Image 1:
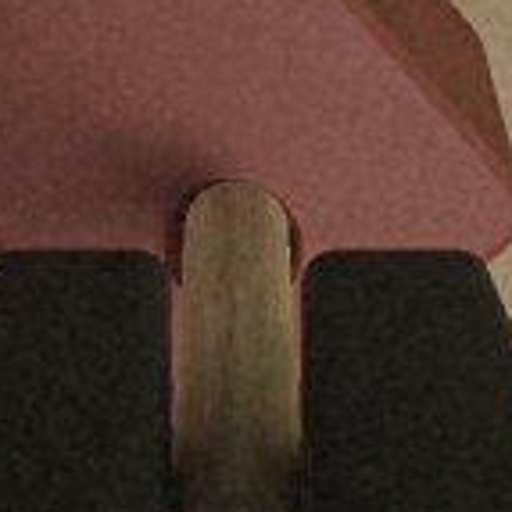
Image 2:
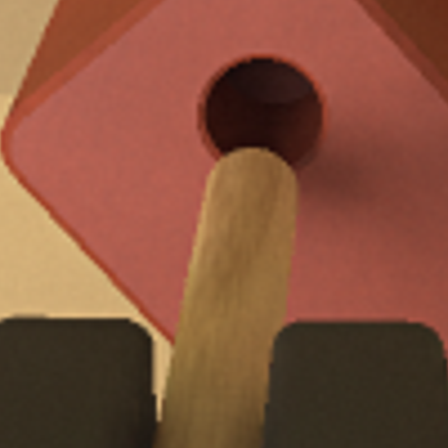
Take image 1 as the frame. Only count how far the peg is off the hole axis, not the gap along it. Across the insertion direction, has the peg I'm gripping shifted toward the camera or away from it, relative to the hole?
It has shifted toward the camera.
